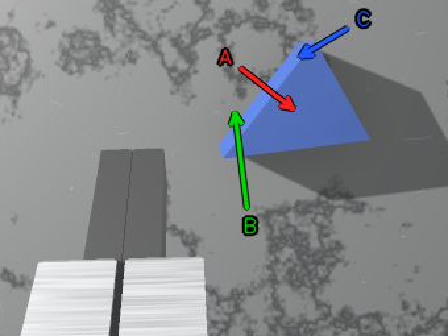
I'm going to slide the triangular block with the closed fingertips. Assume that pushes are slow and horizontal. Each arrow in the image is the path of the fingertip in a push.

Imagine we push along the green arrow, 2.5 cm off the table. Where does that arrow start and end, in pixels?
From [246, 207] to [235, 113]

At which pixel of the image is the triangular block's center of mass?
[295, 109]

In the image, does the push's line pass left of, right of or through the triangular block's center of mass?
Left of it

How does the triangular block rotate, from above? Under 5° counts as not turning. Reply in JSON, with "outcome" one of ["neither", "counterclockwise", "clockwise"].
{"outcome": "clockwise"}
